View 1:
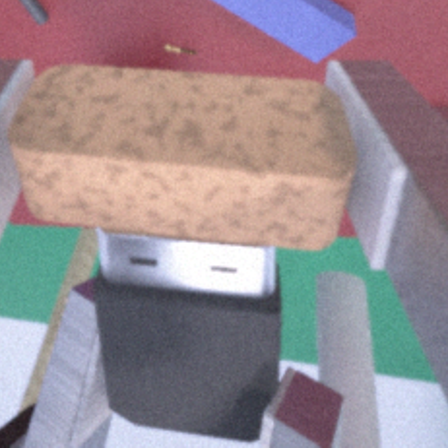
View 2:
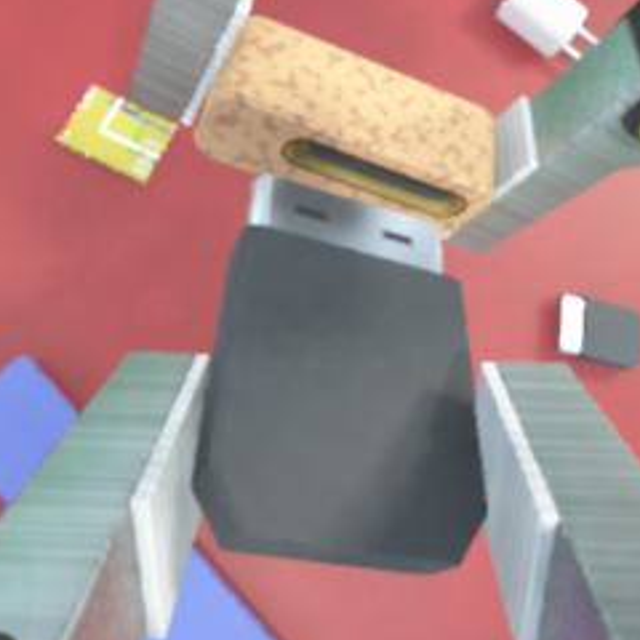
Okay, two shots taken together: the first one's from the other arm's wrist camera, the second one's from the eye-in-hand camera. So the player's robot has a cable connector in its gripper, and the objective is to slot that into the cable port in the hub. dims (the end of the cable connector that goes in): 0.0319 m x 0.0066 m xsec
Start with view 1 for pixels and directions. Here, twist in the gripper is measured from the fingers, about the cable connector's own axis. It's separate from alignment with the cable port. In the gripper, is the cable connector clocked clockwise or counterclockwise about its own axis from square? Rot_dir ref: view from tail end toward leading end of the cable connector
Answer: clockwise
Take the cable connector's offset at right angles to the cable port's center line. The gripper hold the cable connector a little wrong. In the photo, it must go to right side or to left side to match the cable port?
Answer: Right side
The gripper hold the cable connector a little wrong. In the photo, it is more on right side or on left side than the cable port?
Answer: Left side
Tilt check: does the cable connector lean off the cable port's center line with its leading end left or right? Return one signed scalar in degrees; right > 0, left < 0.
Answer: -2
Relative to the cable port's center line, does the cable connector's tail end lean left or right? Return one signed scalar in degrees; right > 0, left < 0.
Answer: +2
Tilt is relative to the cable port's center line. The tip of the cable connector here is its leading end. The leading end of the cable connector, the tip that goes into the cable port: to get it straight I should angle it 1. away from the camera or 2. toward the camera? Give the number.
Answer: 2
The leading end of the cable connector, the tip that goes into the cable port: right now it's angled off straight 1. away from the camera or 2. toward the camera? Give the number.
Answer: 1
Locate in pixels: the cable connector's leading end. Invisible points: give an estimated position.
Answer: (184, 225)
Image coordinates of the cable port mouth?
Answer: (210, 196)
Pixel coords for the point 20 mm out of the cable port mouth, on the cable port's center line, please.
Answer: (208, 263)
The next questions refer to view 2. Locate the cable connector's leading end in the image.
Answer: (347, 211)
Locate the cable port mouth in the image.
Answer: (377, 180)
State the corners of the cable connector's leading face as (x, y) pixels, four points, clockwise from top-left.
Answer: (258, 169), (444, 225), (424, 248), (245, 197)
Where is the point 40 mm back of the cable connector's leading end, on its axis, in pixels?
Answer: (343, 466)
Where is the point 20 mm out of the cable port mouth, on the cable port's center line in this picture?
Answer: (362, 287)
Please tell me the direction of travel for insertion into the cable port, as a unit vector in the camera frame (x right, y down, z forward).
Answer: [0.16, -0.87, 0.48]
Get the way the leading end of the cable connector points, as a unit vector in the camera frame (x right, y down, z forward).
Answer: [0.04, -0.78, 0.62]
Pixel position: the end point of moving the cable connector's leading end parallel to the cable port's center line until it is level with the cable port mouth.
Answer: (353, 170)
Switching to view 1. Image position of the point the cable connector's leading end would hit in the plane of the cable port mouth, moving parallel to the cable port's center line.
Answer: (183, 196)
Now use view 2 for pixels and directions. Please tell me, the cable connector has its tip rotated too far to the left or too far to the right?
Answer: Too far to the left.
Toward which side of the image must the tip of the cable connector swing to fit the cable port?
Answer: Right
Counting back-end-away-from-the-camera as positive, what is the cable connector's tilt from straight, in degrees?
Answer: -10 degrees
